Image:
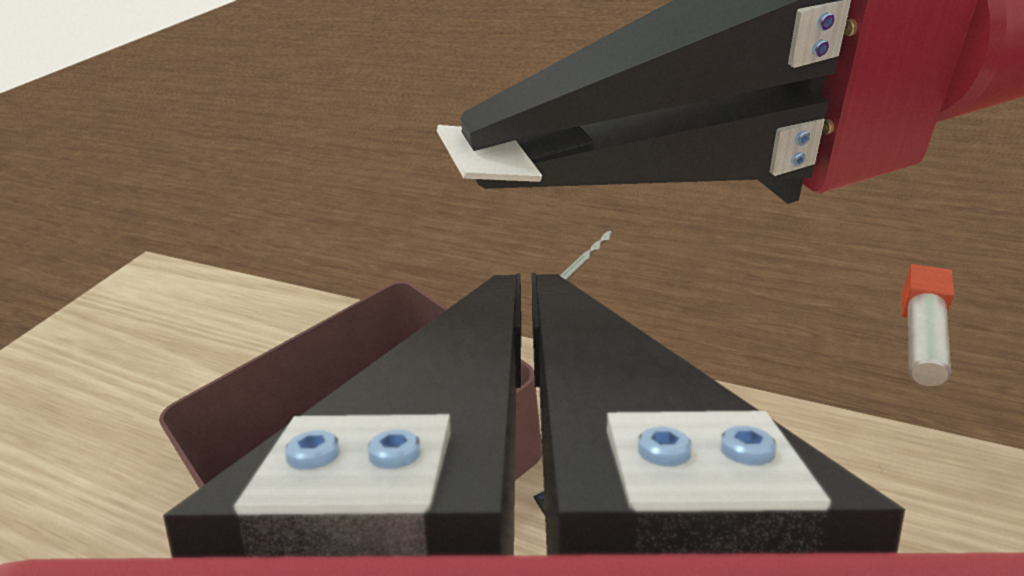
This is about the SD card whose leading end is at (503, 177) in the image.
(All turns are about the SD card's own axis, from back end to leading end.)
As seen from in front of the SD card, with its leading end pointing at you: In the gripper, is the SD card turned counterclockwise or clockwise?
Clockwise
